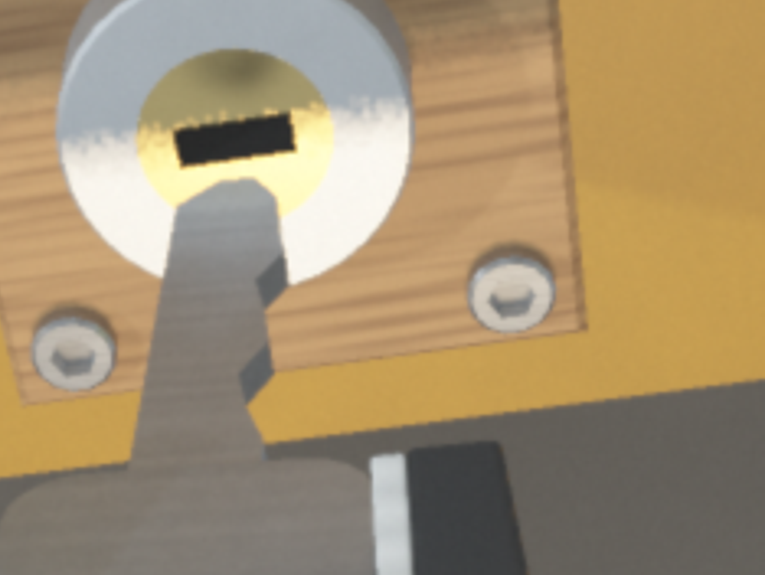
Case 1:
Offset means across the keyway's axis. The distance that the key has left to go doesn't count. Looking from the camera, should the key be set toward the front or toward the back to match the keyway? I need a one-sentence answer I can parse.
It should be set toward the back.
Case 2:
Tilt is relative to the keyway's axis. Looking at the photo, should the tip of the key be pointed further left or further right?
It should be pointed further left.
